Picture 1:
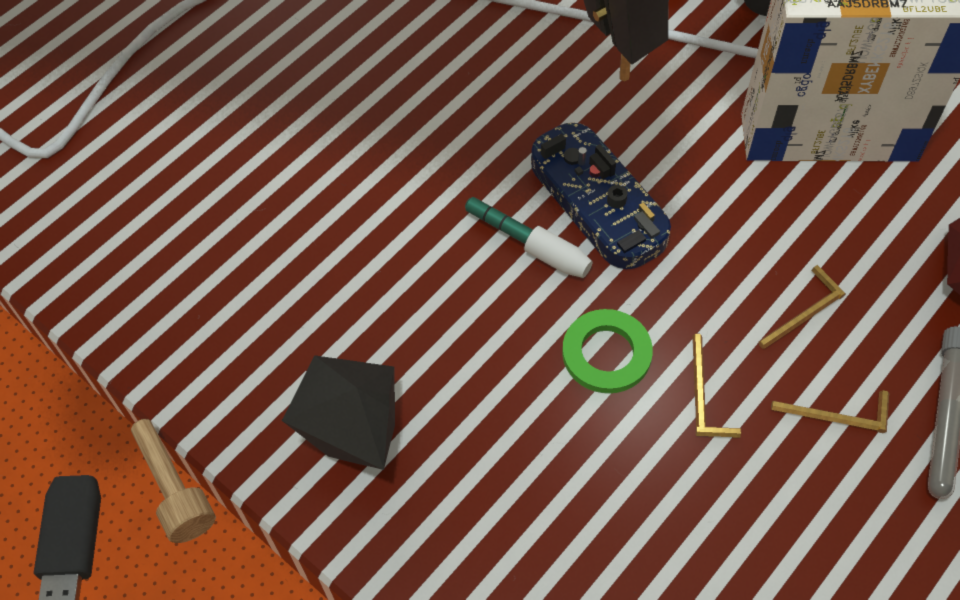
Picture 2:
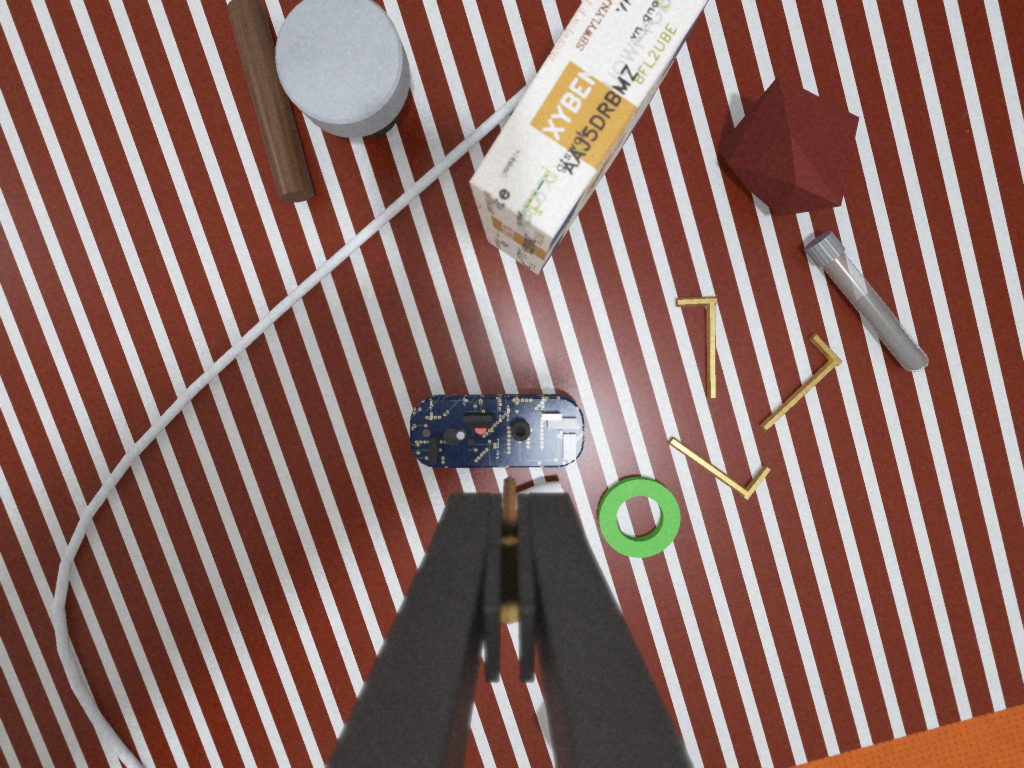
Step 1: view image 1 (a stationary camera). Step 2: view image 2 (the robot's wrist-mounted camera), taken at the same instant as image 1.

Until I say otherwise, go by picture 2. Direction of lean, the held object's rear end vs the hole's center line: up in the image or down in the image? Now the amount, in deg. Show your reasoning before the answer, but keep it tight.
Tip at [509, 482]
30 mm back along its center line: [509, 530]
If it were straight, that would be at [507, 525]
The difference has a component of 5.1 px down in the image
At about 4.9 px/mm, that's 5.1 / 4.9 = 1.0 mm
Its rear end leans asin(1.0 / 30) = 2° that way, so its tip points up in the image
Final answer: 2° down
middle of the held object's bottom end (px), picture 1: [624, 77]
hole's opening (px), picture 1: [617, 192]
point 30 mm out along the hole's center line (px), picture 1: [624, 144]
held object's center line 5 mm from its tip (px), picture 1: [625, 68]
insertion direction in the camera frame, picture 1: [0.02, 0.50, 0.86]
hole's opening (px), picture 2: [520, 431]
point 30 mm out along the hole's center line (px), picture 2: [521, 449]
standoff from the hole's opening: 63.2 mm
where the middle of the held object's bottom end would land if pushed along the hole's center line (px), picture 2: [511, 434]
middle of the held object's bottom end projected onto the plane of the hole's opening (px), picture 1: [610, 187]
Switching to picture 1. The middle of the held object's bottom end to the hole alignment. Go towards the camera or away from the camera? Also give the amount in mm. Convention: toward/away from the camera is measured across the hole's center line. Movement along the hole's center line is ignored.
1.9 mm towards
